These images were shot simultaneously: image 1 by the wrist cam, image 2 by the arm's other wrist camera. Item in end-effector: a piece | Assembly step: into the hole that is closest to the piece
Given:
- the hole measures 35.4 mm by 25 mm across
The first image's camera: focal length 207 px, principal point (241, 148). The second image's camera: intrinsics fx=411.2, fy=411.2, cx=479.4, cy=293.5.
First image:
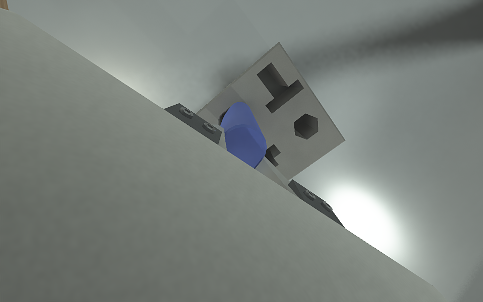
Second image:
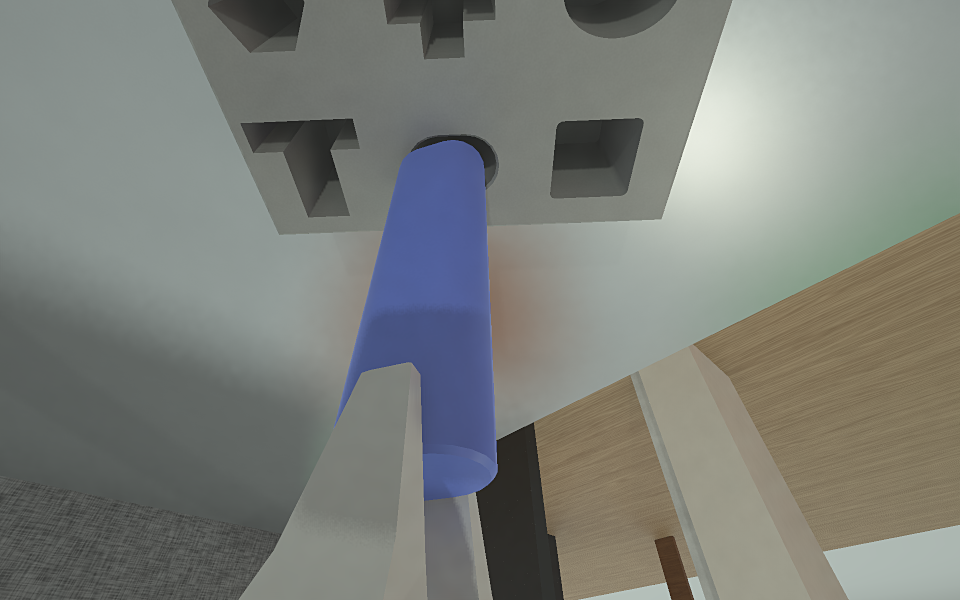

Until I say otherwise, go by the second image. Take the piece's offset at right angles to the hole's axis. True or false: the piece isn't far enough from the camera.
False

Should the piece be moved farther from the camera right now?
No

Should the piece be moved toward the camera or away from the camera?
toward the camera

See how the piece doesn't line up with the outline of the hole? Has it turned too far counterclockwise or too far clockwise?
counterclockwise

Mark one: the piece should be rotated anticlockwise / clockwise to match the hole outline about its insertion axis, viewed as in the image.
clockwise

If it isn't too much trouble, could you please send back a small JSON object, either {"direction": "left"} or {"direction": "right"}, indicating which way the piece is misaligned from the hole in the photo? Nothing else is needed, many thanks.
{"direction": "left"}

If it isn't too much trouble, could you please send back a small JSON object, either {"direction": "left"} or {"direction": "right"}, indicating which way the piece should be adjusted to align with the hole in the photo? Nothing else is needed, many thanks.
{"direction": "right"}
